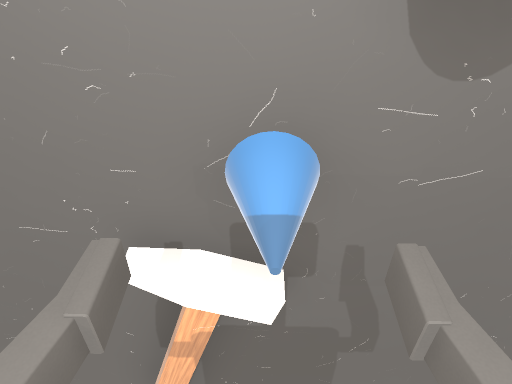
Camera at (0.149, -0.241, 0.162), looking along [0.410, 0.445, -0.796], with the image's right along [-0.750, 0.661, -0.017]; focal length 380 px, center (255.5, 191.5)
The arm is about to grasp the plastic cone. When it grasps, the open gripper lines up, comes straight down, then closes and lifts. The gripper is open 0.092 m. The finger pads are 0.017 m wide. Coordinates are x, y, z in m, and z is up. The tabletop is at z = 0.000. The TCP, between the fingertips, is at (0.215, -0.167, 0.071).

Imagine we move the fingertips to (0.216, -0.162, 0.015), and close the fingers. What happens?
It's held firmly, and lifts cleanly.

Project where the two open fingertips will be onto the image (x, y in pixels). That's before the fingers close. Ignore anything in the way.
(167, 175) and (361, 179)

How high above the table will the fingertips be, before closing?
0.015 m
